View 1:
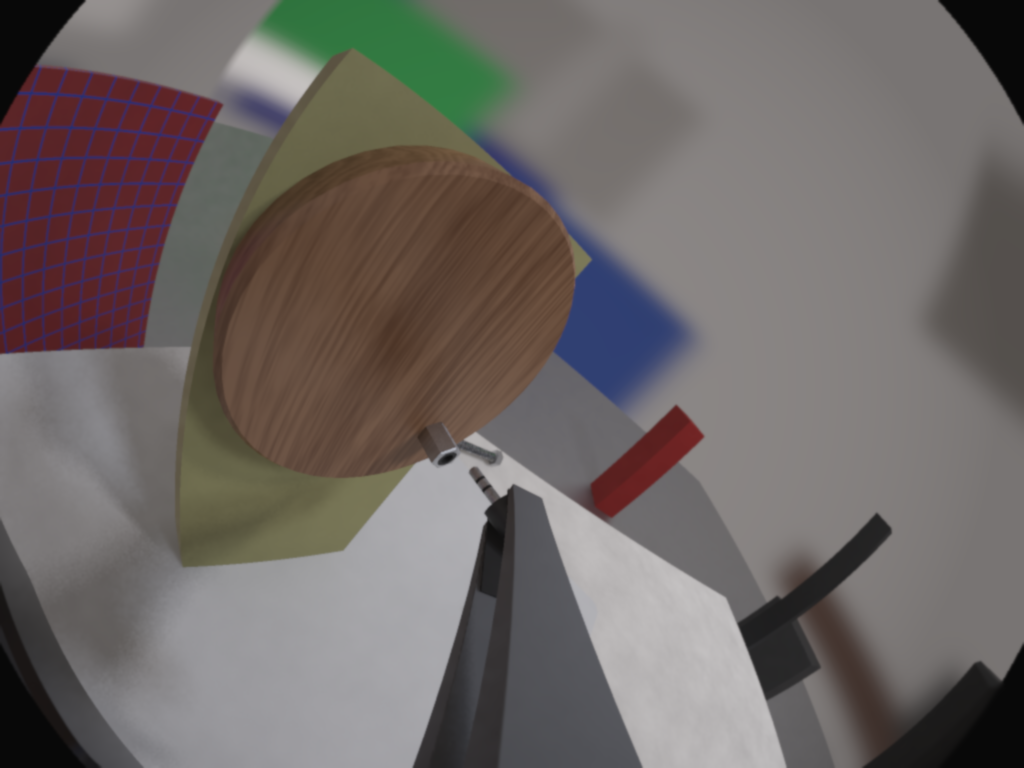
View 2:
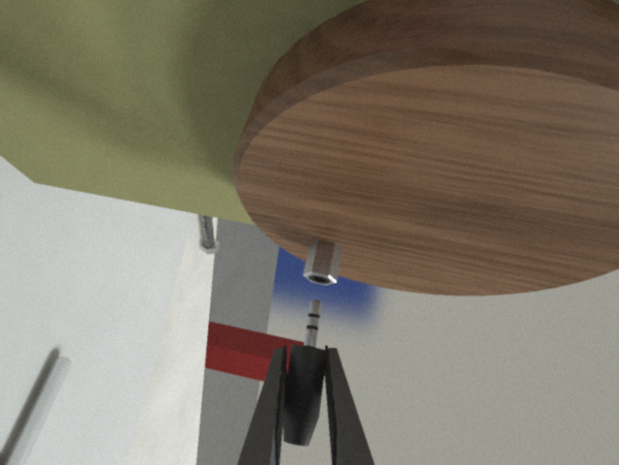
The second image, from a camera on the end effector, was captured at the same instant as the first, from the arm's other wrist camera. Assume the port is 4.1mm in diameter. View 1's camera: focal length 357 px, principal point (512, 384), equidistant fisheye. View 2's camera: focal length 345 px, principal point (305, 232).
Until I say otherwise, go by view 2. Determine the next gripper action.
Tilt the held audio plug's back end 3° left and 2° to the near side, pivoting on its tip. Move the held audio plug 8 mm to the near side. Then guide it straight in.
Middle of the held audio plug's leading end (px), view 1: (472, 468)
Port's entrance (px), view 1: (447, 458)
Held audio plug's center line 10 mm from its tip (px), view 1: (490, 493)
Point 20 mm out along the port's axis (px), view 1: (481, 515)
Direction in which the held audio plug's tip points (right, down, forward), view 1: [-0.59, -0.66, 0.46]
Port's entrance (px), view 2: (319, 279)
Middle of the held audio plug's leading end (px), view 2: (316, 301)
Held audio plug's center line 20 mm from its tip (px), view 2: (306, 370)
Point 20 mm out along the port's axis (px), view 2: (305, 349)
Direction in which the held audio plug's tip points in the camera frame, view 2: [0.15, -0.90, 0.40]
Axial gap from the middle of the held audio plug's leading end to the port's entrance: 4 mm
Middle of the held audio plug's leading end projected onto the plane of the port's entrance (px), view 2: (318, 288)
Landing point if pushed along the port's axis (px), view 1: (465, 458)
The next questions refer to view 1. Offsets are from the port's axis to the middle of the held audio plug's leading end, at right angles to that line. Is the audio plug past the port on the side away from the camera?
Yes
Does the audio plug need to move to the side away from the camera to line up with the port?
No
